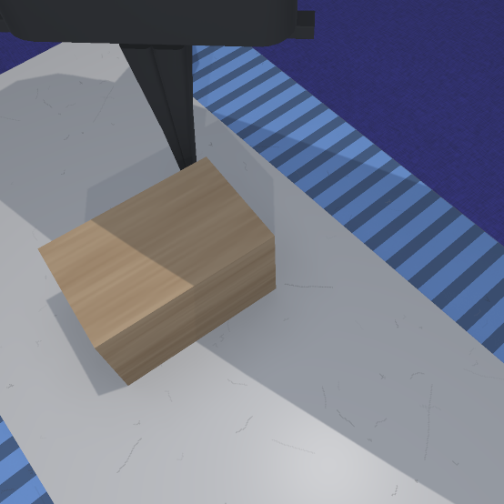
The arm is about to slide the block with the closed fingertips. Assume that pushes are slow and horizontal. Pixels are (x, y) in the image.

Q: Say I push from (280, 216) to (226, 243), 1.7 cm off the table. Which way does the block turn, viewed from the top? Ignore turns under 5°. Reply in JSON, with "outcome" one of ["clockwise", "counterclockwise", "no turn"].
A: {"outcome": "no turn"}
